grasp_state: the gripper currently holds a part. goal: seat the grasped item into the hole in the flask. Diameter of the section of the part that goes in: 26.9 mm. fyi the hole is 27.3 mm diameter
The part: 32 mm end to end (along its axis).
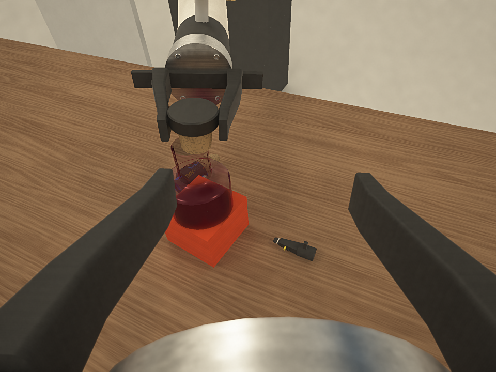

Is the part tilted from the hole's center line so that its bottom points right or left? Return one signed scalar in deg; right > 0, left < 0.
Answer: -5
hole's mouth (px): [188, 144]
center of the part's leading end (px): [196, 144]
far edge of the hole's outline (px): [187, 135]
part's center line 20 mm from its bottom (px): [194, 124]
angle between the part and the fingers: 90°
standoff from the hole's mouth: 1.2 mm
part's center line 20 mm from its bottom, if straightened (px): [192, 124]
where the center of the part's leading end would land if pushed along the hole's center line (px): [196, 146]
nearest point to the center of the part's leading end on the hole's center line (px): [188, 143]
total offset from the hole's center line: 7.2 mm
